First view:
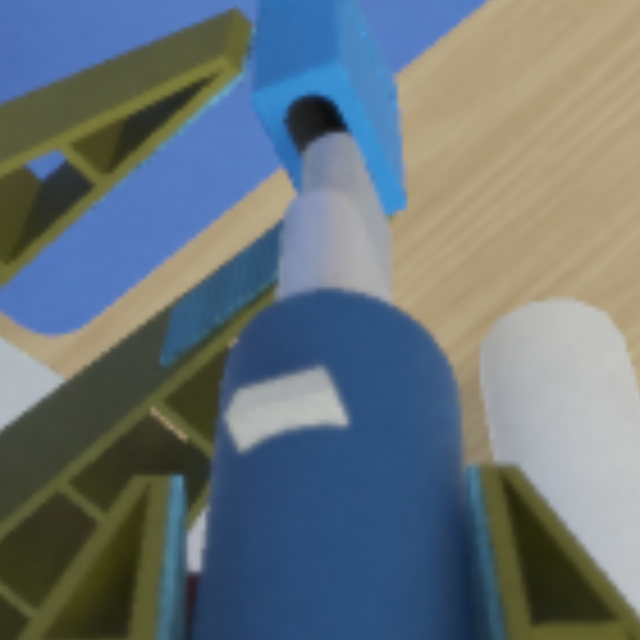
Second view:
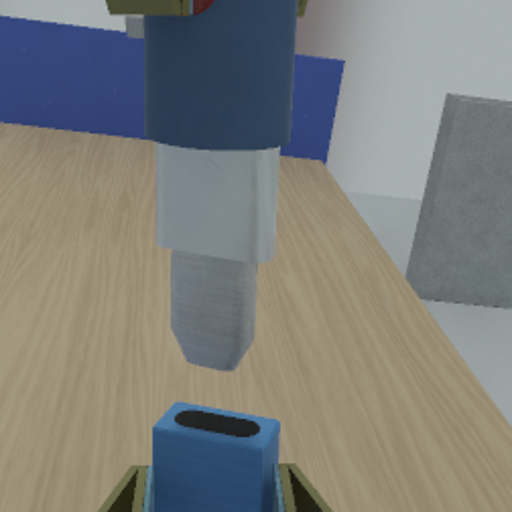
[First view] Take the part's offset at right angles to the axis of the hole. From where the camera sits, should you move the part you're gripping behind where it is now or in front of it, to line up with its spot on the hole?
Behind
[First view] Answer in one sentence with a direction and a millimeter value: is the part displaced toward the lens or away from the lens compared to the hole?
It is displaced 3.4 mm toward the lens.
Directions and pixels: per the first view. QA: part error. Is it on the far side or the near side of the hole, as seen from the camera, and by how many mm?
Near side, 3.4 mm
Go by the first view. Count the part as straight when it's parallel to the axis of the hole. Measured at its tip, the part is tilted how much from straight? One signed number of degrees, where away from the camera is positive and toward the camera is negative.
-2°
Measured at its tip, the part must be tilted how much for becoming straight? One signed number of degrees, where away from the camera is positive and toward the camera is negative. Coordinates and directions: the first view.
+2°
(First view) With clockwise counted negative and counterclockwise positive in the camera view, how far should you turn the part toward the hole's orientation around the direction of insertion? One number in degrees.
+5°
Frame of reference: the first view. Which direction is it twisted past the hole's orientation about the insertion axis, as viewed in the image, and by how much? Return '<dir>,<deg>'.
clockwise,5
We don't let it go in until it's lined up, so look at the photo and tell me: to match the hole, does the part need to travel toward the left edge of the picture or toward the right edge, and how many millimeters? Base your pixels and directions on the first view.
Toward the left edge, 2.1 mm
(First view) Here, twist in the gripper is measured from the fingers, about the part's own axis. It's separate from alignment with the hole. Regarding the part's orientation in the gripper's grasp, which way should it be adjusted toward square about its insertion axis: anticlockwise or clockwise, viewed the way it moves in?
Clockwise
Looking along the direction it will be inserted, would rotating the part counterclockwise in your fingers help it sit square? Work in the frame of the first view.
No
